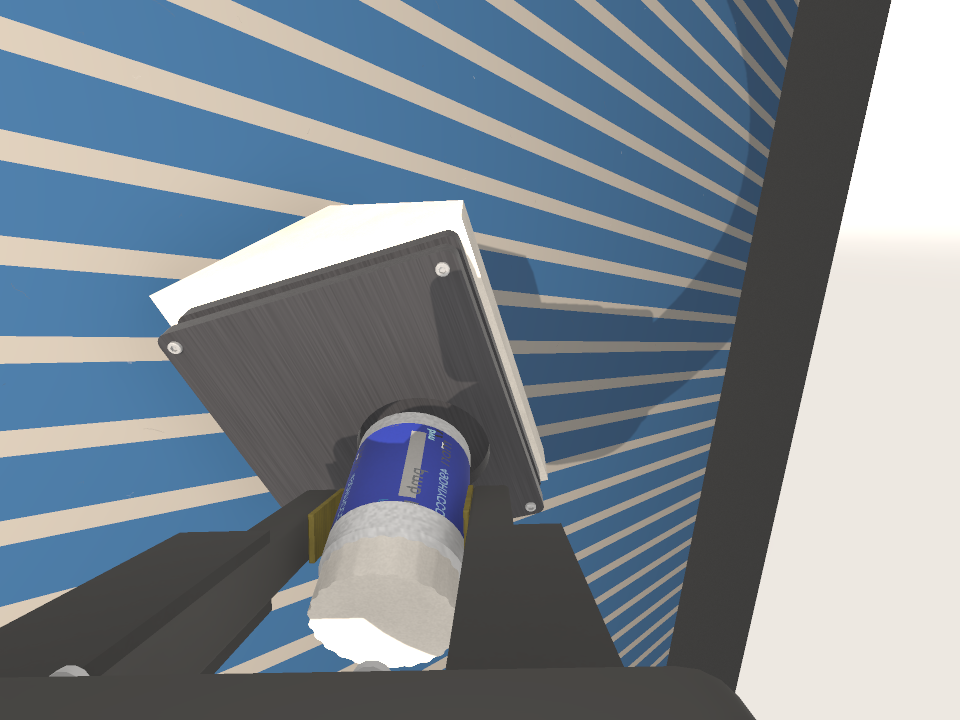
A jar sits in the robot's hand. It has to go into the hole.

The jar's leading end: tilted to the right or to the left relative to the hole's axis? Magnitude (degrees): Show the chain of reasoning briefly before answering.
Leading end at [415, 454]
50 mm back along its center line: [395, 560]
If it were straight, that would be at [397, 567]
The difference has a component of 2.7 px to the left
At about 3.27 px/mm, that's 2.7 / 3.27 = 0.8 mm
Its back end leans asin(0.8 / 50) = 1° that way, so its leading end points to the right
Answer: Right, 1 degree
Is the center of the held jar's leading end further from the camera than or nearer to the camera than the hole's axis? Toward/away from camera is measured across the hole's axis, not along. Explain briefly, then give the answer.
Leading end at [415, 454], hole at [423, 451]
Gap along the axis ≈ 3.5 mm
Pushed straight in, it lands at [416, 448]
Its miss has a component of 1.9 px nearer to the camera
Scale that way ≈ 1.86 px/mm
Offset = 1.9 / 1.86 = 1.0 mm
Answer: Nearer
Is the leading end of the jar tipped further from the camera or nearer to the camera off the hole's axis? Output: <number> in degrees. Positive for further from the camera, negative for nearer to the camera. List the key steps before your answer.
If it were straight, the jar would be seen about 44° from end-on
It's seen about 40° from end-on
Its back end leans 44 - 40 = 4° nearer to the camera, so its leading end points further from the camera
Answer: 4
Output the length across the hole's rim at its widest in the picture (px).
133 px
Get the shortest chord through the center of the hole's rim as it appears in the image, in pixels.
98 px
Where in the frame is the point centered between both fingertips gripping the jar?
[407, 506]
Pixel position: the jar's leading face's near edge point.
[421, 414]
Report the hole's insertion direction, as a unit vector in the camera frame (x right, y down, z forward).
[0.00, -0.54, 0.84]
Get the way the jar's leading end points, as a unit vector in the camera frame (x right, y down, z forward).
[0.01, -0.49, 0.87]
